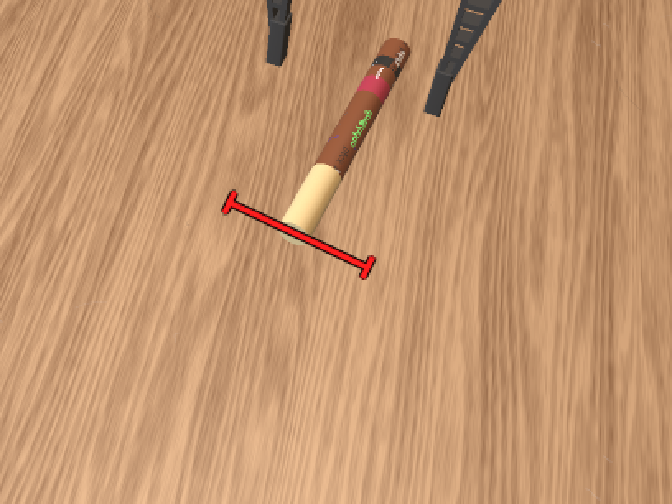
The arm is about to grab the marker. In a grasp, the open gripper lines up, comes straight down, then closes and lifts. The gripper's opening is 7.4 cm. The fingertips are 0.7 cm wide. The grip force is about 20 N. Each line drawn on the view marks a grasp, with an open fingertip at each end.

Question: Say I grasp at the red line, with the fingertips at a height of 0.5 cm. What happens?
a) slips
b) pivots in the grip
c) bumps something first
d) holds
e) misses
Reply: d
